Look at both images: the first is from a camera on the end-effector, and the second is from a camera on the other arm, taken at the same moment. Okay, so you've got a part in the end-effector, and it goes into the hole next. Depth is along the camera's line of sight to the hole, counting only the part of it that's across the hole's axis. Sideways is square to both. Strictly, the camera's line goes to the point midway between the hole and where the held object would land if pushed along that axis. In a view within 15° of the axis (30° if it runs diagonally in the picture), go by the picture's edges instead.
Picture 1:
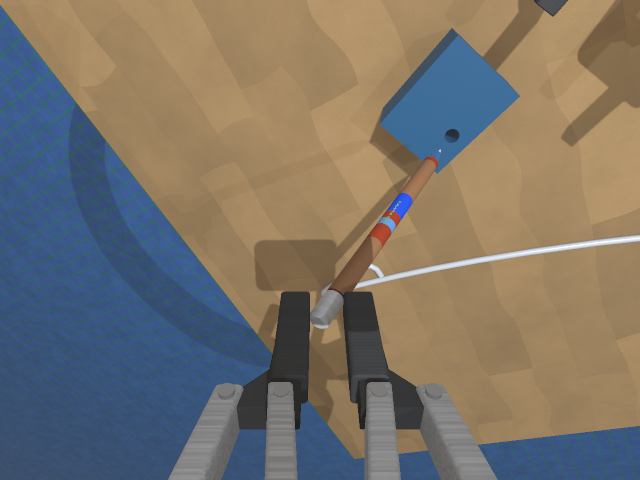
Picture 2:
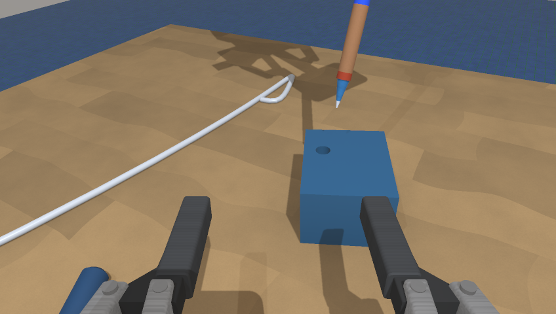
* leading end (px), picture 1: (440, 149)
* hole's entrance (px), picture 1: (451, 135)
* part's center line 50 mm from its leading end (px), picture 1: (409, 192)
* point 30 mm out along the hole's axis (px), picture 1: (456, 152)
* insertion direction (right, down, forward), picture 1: [0.18, -0.55, 0.82]
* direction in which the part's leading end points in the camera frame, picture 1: [0.50, -0.59, 0.63]
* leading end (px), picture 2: (336, 107)
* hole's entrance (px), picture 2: (323, 150)
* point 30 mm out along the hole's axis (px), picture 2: (324, 107)
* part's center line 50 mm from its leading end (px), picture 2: (357, 18)
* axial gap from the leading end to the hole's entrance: 27.2 mm
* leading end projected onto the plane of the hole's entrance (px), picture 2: (334, 145)
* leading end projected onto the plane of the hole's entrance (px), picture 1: (437, 134)
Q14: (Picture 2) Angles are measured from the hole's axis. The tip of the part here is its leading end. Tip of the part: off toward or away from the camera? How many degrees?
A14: Toward, 19°
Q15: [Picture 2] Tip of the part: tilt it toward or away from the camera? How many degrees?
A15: Away, 19°
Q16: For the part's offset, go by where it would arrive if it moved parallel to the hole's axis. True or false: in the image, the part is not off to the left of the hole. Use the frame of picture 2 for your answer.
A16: True
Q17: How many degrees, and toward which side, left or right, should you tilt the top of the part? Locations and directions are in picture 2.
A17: 10 degrees, left
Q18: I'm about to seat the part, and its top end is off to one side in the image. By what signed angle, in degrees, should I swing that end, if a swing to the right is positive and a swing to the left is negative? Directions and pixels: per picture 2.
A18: -10°
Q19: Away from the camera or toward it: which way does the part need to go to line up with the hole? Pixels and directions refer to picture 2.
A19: toward
